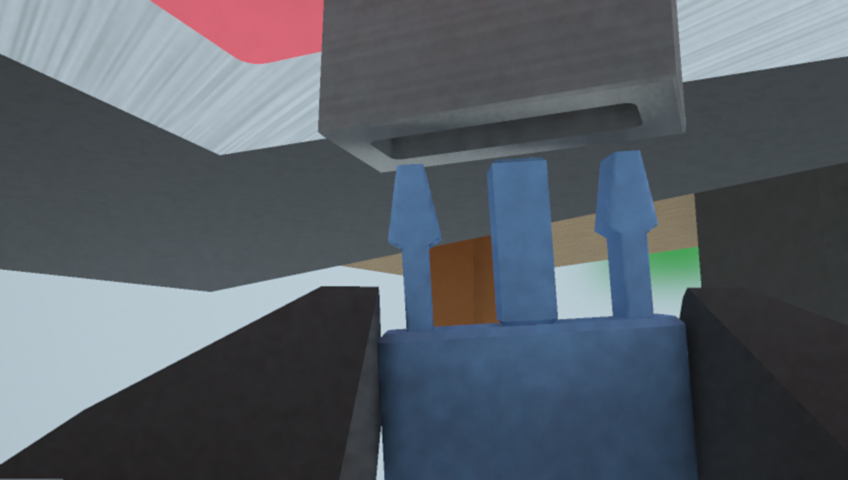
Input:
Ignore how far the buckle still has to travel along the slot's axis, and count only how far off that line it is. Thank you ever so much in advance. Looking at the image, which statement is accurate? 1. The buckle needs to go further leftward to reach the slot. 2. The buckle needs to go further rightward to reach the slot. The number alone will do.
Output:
1
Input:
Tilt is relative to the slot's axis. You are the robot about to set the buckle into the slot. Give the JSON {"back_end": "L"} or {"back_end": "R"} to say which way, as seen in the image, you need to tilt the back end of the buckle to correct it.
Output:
{"back_end": "L"}
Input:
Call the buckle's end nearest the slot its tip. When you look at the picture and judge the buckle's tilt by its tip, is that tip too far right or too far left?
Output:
The tip is too far left.
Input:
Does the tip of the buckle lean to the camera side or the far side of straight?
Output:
It leans to the camera side, by 8.7°.
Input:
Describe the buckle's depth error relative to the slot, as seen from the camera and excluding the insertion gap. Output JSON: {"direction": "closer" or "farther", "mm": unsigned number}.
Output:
{"direction": "farther", "mm": 1}
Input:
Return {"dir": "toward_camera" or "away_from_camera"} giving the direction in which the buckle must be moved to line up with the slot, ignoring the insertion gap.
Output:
{"dir": "toward_camera"}
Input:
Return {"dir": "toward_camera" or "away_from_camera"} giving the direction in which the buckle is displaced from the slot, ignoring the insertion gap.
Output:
{"dir": "away_from_camera"}
